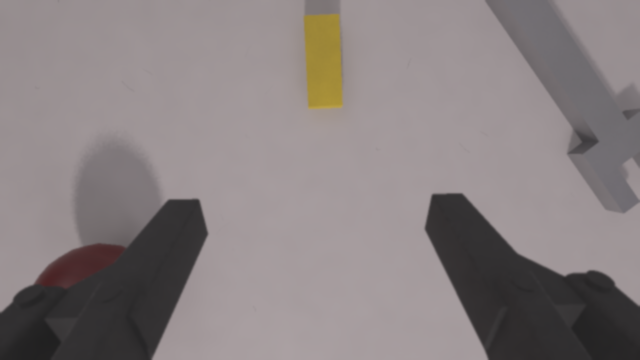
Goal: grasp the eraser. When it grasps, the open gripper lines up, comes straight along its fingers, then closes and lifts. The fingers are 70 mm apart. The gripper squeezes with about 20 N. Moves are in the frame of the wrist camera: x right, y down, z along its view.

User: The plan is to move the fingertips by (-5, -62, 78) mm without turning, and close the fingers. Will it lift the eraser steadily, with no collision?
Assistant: No

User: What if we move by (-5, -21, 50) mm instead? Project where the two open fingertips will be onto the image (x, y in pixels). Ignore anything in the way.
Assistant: (233, 161) and (380, 158)

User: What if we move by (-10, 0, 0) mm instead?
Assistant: (171, 217) and (395, 212)
